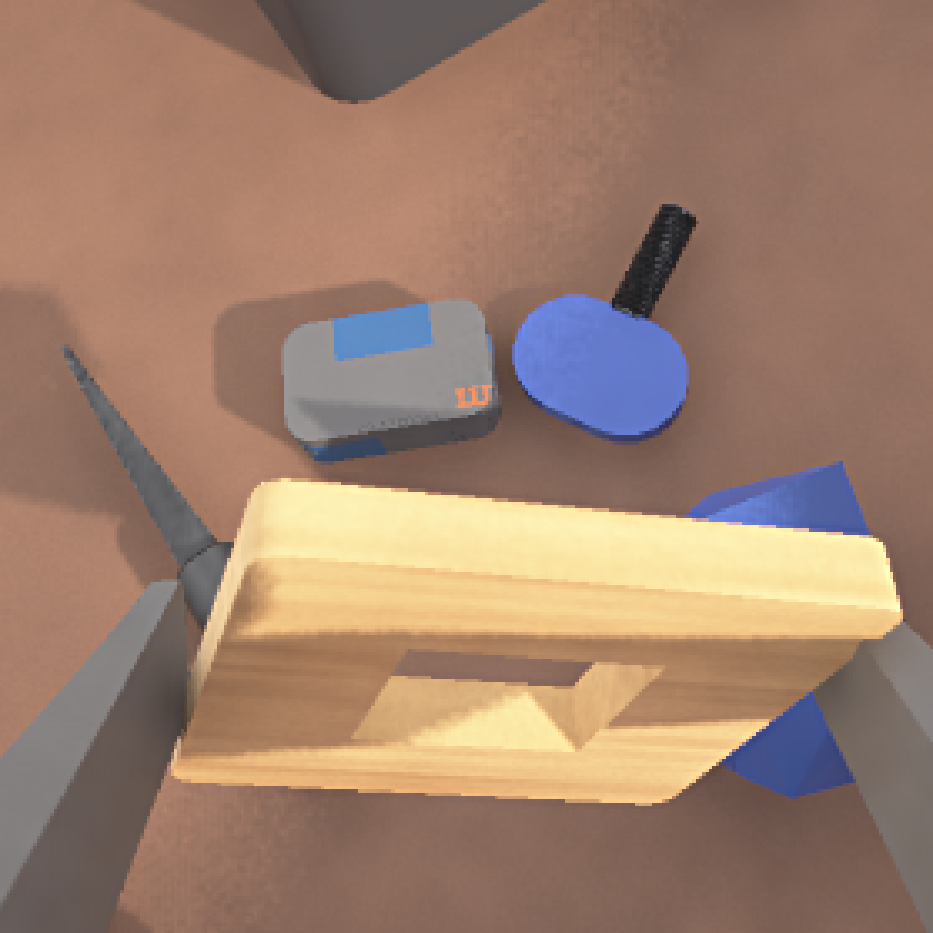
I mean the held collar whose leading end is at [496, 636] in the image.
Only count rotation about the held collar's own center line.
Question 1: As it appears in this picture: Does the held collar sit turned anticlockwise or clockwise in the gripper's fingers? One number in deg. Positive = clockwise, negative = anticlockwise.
+18
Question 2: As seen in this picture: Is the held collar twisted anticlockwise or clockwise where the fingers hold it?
Clockwise
